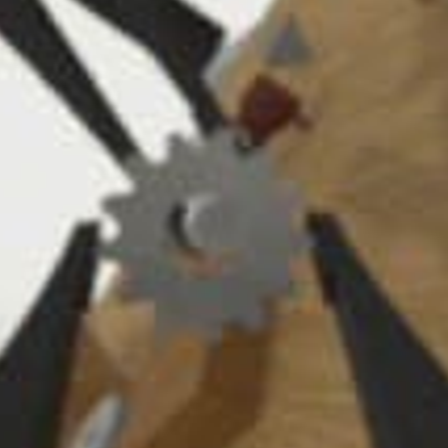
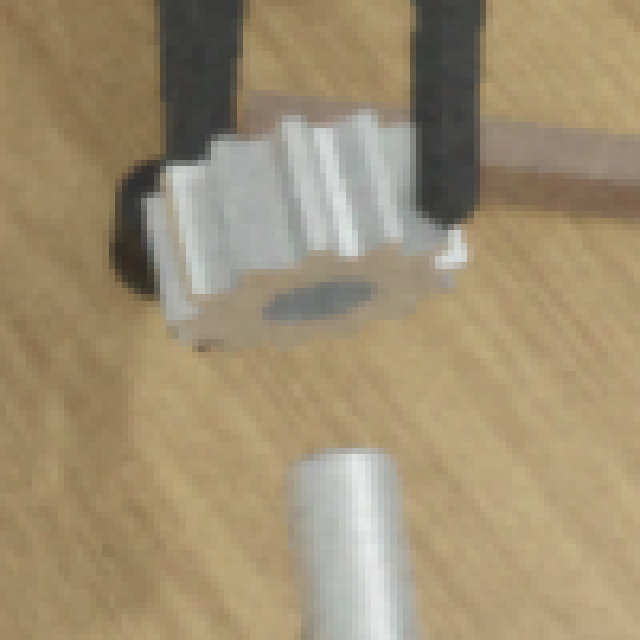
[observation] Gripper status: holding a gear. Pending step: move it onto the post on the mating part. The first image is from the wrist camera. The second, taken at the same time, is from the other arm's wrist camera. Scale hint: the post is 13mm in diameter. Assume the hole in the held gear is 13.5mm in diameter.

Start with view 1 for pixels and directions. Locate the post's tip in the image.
(219, 226)
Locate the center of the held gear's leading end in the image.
(204, 230)
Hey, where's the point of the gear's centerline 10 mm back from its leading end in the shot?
(204, 234)
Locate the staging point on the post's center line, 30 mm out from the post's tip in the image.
(220, 259)
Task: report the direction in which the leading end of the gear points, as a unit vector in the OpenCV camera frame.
[-0.02, 0.13, 0.99]
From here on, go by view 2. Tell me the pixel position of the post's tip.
(337, 461)
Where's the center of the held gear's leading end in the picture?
(319, 301)
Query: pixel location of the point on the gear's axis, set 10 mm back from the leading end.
(300, 220)
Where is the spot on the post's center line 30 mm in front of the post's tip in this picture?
(305, 218)
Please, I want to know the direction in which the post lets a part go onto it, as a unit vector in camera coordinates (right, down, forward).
[0.14, 0.93, -0.33]
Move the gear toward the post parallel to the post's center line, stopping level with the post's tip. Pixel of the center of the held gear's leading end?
(339, 452)
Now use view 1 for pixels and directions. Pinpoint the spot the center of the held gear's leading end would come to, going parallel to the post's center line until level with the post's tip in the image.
(205, 213)
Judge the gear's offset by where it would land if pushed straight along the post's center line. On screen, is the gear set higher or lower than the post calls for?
higher
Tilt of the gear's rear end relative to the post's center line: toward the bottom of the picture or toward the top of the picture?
up
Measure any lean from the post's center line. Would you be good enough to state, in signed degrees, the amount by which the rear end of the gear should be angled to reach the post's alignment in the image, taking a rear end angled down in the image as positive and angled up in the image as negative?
+7°
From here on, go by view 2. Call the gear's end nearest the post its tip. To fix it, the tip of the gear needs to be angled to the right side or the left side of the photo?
It needs to be angled to the left side.
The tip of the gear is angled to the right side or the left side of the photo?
It is angled to the right side.
